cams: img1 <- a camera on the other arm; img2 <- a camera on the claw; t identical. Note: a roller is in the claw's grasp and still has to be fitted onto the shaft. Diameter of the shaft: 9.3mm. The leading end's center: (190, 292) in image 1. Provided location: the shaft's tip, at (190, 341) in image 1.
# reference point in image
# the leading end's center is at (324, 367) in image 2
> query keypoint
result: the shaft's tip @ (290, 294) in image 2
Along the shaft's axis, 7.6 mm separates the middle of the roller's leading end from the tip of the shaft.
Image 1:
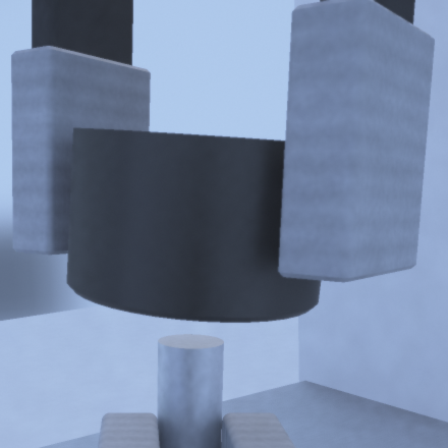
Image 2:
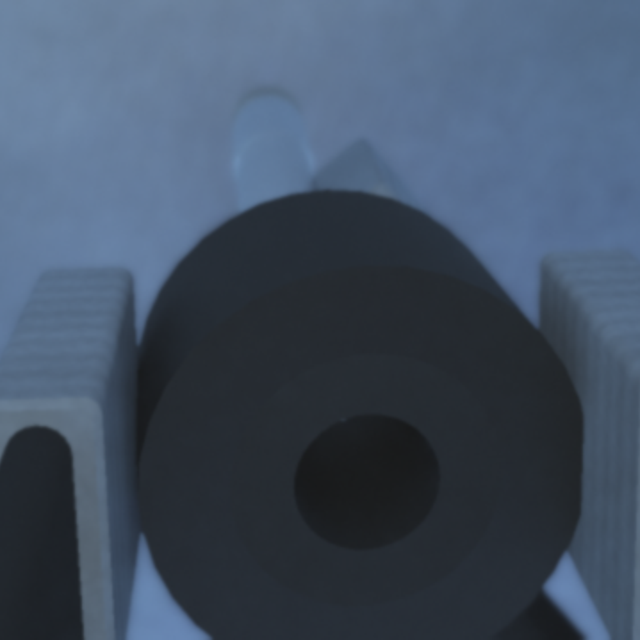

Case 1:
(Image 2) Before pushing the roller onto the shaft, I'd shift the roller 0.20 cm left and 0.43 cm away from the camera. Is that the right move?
No. That move goes the wrong way. Tilt the roller's rear end 5° left, pivoting on its leading end. Move the roller 0.20 cm left and 0.43 cm towards the camera. Then push it straight on.
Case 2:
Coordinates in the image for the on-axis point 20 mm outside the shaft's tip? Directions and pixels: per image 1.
(193, 196)
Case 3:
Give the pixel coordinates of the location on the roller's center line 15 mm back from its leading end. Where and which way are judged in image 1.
(200, 177)
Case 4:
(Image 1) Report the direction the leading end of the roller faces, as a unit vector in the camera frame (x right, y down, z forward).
[-0.06, 0.97, 0.23]
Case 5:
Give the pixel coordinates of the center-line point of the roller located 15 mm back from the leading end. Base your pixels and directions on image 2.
(354, 449)
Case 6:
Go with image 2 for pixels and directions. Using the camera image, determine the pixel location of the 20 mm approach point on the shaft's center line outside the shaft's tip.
(301, 387)
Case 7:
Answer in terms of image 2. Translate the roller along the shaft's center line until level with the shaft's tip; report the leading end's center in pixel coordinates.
(318, 334)
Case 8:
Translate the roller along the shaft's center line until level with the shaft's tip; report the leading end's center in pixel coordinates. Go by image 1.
(189, 348)
